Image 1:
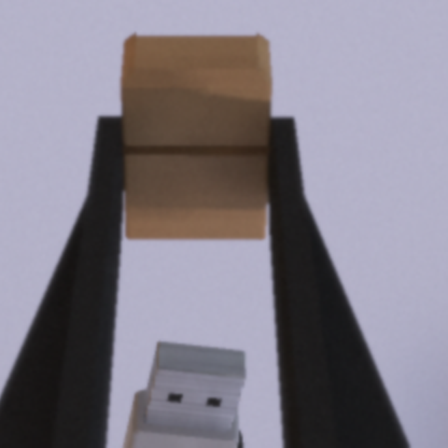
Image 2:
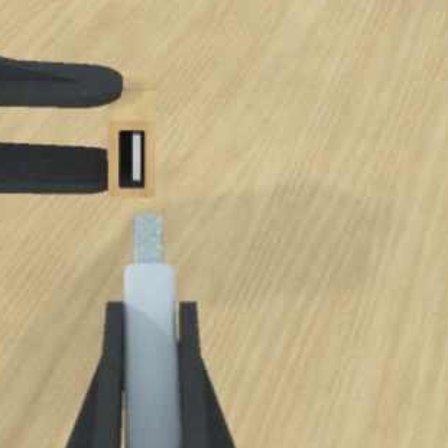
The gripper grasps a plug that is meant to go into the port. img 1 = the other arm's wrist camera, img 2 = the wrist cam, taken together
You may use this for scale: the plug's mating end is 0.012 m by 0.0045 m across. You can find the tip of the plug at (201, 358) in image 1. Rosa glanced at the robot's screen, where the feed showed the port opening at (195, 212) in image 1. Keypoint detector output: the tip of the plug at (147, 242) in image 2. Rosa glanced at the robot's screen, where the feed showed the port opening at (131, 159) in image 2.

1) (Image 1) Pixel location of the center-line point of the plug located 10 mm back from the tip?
(189, 405)
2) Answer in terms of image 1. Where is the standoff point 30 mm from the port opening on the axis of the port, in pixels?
(195, 381)
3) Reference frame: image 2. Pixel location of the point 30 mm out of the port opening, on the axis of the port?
(127, 249)
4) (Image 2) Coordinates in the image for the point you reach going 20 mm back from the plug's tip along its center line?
(149, 336)
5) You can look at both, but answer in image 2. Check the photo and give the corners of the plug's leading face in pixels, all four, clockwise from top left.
(133, 214), (162, 214), (161, 269), (133, 269)
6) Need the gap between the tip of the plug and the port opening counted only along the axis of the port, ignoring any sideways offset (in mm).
29.4
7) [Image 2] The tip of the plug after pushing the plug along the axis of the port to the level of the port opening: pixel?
(148, 155)
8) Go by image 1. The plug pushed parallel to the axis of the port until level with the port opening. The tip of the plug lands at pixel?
(203, 193)
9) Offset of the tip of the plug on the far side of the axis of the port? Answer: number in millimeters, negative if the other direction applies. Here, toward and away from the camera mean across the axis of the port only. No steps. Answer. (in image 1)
3.2
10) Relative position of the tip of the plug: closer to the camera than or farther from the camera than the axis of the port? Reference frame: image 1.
farther
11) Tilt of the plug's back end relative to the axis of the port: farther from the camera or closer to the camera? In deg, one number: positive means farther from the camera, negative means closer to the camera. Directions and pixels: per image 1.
1.4
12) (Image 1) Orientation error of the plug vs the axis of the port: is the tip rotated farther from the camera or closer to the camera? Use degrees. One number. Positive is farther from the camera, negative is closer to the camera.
-1.4
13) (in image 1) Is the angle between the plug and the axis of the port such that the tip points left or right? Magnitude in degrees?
9.5° right
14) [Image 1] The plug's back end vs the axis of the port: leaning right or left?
left
